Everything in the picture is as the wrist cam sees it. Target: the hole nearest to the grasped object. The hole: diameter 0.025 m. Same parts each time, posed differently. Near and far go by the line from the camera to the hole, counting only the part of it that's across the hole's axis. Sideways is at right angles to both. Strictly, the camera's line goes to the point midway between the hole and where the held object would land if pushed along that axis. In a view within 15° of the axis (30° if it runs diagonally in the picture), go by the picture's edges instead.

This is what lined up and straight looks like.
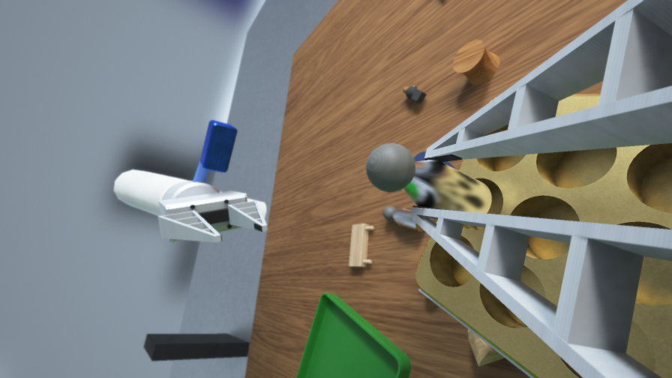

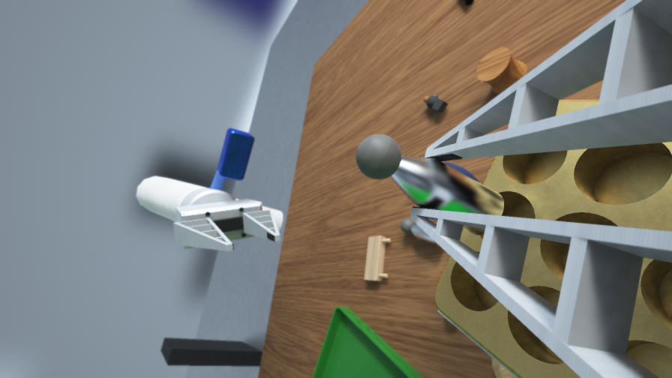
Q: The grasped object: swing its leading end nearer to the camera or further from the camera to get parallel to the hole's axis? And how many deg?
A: Further, 20 deg

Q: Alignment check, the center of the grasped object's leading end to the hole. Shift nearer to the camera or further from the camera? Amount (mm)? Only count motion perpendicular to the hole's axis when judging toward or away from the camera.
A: Nearer, 3.0 mm

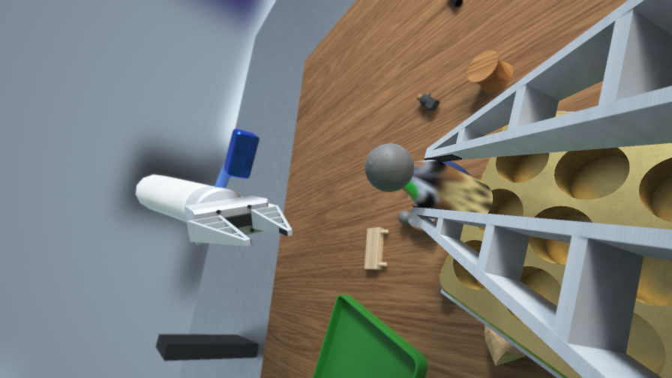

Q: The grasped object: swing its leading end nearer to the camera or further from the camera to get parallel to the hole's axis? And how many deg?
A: 0 deg

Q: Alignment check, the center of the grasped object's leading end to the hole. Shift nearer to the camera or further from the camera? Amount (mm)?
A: Further, 2.0 mm

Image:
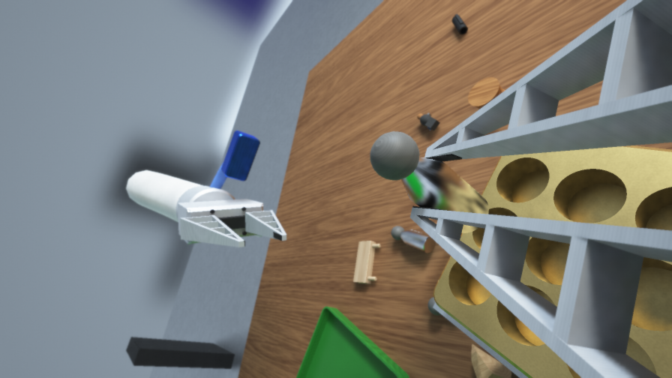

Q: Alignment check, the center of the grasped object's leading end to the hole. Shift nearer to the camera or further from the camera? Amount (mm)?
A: Further, 1.9 mm

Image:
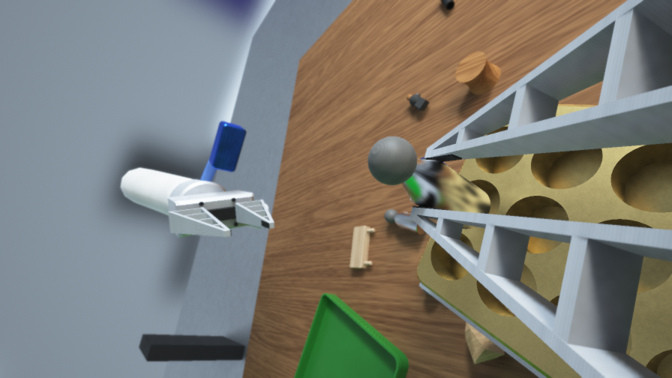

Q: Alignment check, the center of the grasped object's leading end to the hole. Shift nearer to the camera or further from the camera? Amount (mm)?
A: Further, 8.2 mm

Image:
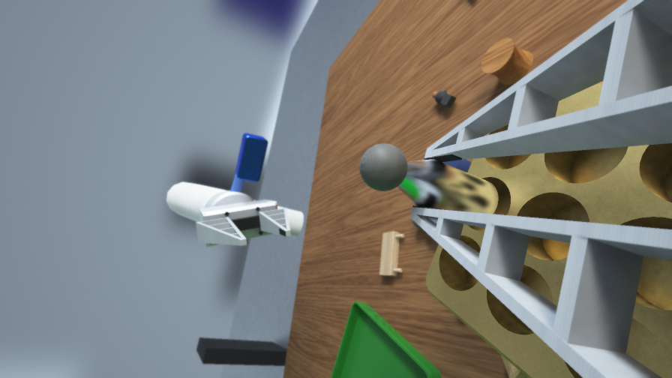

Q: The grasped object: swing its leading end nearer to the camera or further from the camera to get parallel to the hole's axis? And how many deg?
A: 0 deg

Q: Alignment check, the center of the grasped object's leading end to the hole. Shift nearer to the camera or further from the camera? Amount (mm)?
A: Nearer, 0.7 mm

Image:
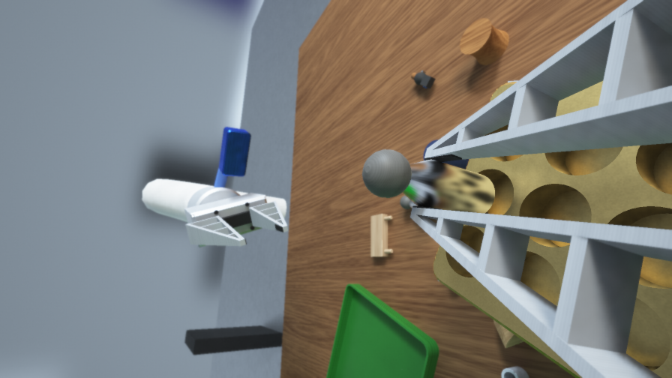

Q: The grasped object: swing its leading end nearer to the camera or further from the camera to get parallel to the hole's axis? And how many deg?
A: 0 deg

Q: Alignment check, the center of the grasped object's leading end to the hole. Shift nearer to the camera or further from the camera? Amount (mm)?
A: Further, 0.8 mm

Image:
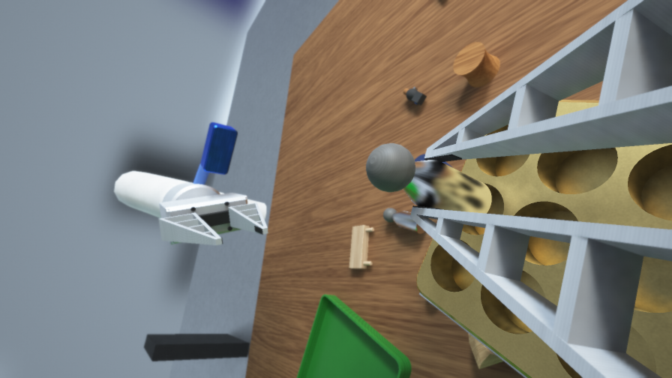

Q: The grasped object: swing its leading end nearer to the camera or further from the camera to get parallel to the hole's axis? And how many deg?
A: 0 deg

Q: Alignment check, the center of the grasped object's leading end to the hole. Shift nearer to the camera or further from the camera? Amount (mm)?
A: Nearer, 0.8 mm
